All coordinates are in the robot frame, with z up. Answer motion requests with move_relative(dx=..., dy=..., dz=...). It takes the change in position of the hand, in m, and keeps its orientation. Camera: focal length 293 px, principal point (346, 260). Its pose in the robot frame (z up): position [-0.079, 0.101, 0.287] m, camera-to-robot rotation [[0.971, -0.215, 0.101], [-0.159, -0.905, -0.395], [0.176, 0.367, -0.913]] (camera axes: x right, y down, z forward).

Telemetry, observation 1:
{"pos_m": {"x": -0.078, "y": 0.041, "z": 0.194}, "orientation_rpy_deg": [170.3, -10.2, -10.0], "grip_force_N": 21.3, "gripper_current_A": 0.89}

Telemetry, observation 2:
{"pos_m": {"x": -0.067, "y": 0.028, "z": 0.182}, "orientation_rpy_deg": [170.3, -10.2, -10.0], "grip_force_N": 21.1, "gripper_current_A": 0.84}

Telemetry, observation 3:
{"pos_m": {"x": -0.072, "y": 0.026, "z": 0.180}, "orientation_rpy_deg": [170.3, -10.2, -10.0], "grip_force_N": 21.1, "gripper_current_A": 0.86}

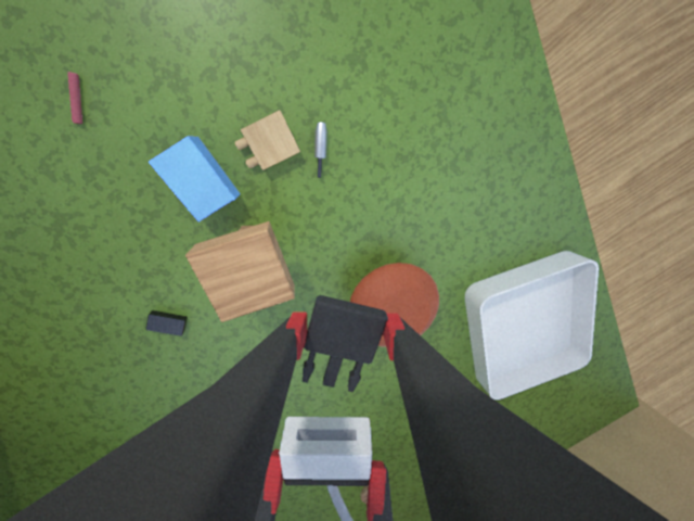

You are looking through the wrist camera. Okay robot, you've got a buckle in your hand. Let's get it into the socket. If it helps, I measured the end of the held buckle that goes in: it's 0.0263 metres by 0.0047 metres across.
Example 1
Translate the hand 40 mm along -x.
move_relative(dx=-0.040, dy=0.000, dz=0.000)
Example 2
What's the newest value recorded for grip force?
21.1 N
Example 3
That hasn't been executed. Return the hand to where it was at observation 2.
move_relative(dx=0.005, dy=0.002, dz=0.002)
